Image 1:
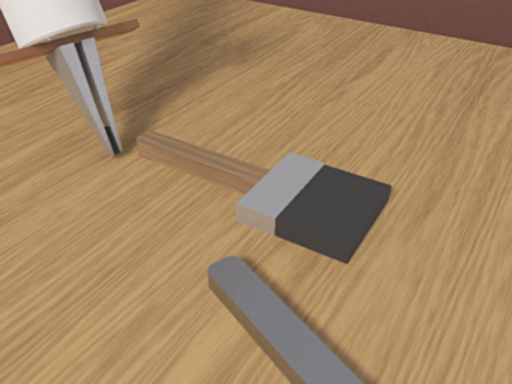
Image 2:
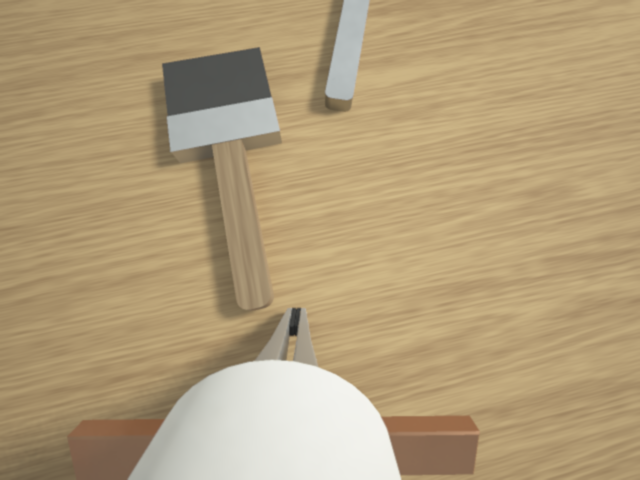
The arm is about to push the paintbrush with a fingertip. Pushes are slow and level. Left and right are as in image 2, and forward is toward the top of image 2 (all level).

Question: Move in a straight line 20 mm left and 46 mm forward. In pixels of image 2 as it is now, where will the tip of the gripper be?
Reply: (264, 230)

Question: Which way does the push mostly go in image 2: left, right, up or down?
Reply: up

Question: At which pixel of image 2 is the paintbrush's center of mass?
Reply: (227, 138)

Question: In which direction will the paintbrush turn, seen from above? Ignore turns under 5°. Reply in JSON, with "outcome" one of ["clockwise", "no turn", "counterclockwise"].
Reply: {"outcome": "no turn"}

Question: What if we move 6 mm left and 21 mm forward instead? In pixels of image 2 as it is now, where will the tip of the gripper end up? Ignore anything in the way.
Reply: (286, 273)

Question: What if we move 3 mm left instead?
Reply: (291, 312)

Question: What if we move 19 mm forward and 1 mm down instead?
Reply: (297, 278)
